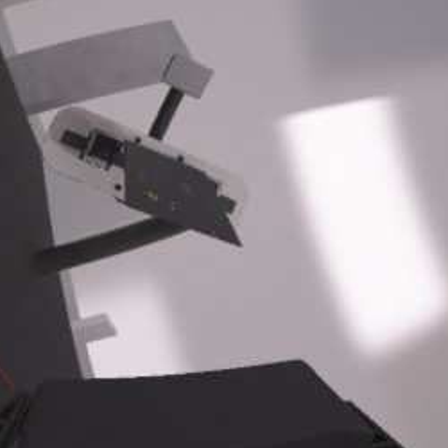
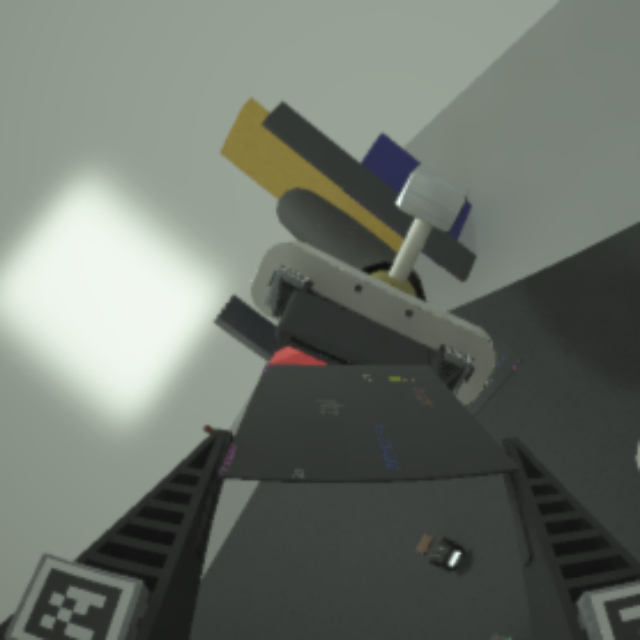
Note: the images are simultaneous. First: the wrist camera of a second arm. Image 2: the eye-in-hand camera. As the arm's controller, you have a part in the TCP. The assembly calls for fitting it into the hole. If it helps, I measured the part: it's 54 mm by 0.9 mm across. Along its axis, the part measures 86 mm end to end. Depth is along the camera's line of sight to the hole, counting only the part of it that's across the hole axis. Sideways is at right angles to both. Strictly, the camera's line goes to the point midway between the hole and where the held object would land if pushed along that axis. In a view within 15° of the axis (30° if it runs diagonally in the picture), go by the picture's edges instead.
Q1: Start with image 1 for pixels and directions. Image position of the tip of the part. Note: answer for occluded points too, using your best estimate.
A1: (187, 227)
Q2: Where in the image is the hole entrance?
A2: (190, 386)
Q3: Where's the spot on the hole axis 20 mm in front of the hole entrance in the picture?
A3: (180, 356)
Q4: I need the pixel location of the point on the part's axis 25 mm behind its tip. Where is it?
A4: (178, 200)
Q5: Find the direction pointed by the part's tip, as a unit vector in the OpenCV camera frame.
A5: [0.18, 0.42, -0.89]
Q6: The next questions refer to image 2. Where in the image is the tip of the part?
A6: (347, 366)
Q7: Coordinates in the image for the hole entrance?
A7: (346, 363)
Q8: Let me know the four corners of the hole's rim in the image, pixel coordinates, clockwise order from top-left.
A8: (292, 337), (401, 384), (398, 388), (290, 341)
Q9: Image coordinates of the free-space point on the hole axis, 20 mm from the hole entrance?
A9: (341, 388)
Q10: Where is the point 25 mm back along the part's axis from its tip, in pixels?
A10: (352, 387)
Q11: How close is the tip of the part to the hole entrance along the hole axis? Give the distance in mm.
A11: 60 mm
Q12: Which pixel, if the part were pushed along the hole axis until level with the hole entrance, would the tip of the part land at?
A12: (361, 291)
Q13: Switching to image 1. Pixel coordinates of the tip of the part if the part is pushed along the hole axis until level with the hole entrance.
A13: (222, 260)
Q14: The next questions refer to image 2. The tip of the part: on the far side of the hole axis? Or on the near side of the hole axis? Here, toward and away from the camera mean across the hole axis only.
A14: near side
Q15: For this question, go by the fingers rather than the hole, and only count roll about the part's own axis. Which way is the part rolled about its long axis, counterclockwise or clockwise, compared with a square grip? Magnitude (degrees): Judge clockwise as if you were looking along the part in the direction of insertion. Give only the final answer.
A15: 1 degree counterclockwise
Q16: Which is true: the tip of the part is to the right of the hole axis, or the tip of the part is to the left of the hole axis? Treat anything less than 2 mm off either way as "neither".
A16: neither
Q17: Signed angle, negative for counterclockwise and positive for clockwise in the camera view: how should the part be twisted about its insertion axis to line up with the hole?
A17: 24°
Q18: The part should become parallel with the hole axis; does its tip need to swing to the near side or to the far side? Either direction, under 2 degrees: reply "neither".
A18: near side
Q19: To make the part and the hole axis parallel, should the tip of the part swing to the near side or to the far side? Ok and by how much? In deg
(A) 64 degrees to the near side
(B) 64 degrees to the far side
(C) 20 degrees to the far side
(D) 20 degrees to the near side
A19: D
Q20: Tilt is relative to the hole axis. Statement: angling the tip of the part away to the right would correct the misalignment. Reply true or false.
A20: true
